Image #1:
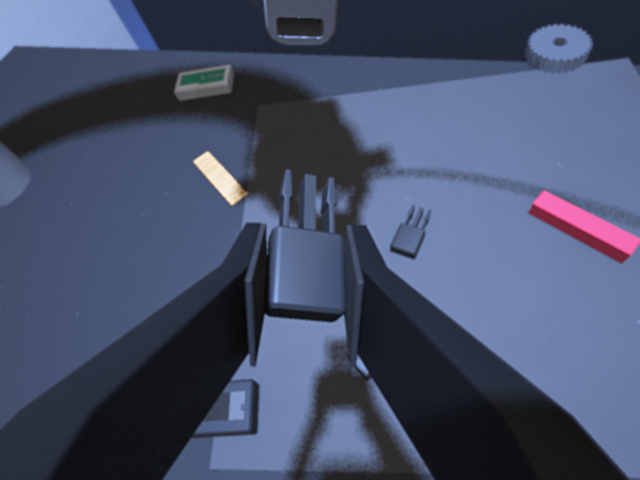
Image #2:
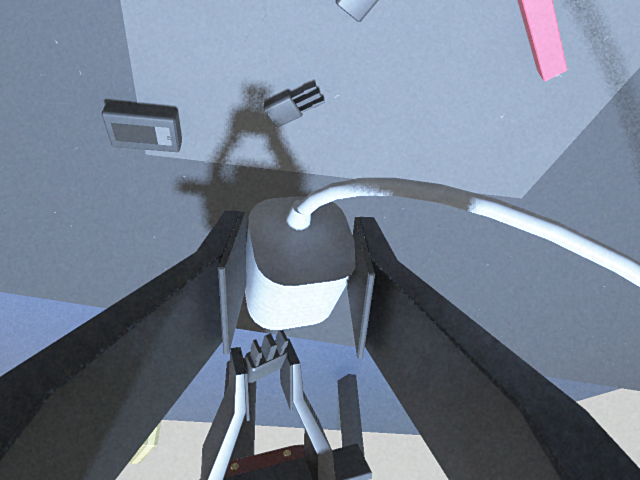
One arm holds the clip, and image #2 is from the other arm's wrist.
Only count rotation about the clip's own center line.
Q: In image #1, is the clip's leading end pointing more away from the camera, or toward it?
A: away
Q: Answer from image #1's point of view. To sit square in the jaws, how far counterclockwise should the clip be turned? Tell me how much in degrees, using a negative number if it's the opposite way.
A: 15
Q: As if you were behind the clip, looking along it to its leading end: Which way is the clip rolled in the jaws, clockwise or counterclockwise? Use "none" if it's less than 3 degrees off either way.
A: clockwise
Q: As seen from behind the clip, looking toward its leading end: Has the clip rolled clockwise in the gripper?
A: yes
